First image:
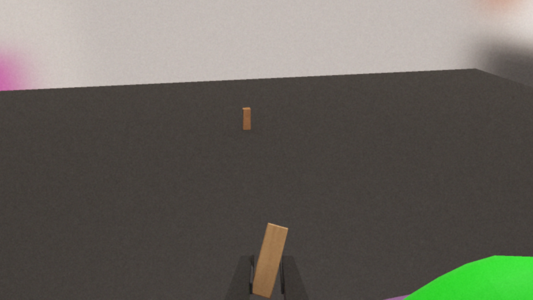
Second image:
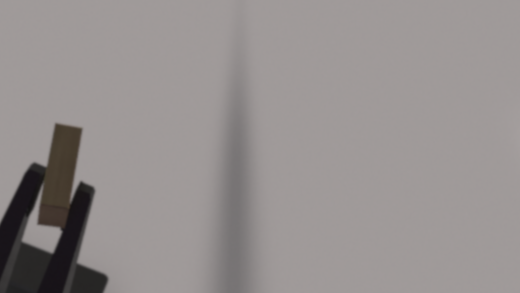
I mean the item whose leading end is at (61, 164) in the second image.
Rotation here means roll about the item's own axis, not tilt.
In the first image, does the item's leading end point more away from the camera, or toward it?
Away
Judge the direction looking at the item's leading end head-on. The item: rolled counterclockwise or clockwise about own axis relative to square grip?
Counterclockwise
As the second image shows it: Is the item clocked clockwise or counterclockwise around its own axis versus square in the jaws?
Counterclockwise
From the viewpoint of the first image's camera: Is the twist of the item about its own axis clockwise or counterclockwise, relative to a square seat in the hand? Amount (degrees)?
Clockwise, 15.1°
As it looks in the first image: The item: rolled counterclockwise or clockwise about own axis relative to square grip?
Clockwise
